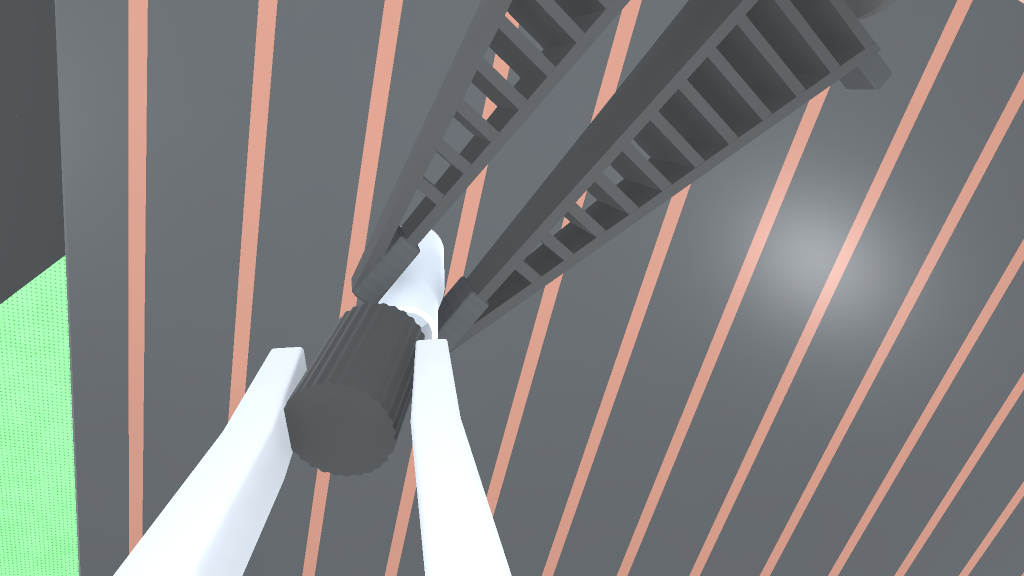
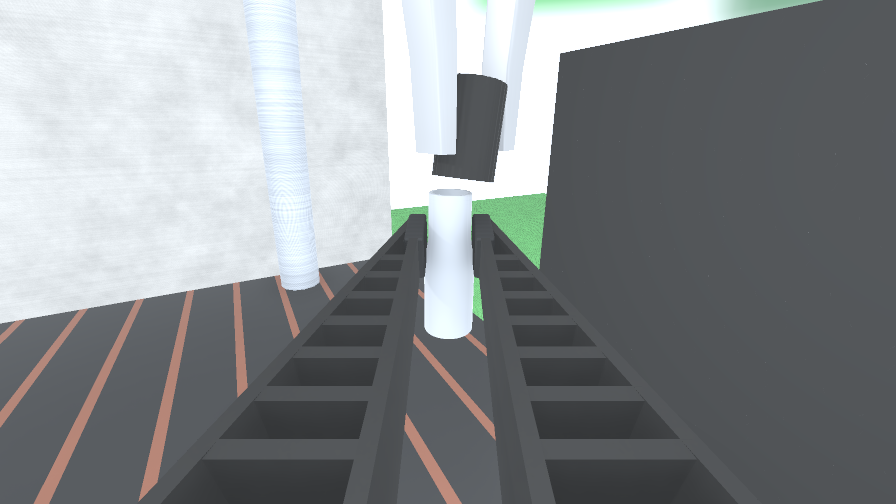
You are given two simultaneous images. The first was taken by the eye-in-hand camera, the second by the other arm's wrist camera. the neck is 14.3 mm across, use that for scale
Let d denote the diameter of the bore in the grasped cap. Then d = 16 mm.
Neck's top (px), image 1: (405, 335)
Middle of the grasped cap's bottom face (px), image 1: (380, 344)
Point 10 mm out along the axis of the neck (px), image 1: (403, 358)
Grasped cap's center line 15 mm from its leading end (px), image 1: (361, 383)
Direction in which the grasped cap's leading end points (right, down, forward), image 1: [0.07, -0.44, 0.90]
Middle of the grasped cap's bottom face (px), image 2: (462, 178)
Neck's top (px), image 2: (450, 192)
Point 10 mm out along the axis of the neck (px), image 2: (450, 160)
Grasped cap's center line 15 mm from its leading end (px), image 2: (468, 131)
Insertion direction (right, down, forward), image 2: [-0.01, 0.95, 0.32]
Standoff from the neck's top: 3.9 mm
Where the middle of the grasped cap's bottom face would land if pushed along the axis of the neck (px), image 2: (462, 190)
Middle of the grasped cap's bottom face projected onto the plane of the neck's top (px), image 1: (381, 335)

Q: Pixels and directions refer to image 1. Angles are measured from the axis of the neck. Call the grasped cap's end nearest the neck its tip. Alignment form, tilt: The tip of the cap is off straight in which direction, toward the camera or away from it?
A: The tip is off straight by 2.6° toward the camera.

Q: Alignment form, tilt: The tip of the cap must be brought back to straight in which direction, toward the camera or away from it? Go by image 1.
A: The tip must be brought back 2.6° away from the camera.

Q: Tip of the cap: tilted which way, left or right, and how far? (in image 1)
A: 9.2° to the right

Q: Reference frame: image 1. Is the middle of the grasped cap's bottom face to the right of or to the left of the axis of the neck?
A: Left

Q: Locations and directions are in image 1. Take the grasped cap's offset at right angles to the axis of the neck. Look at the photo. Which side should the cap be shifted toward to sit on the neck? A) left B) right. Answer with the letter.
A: B
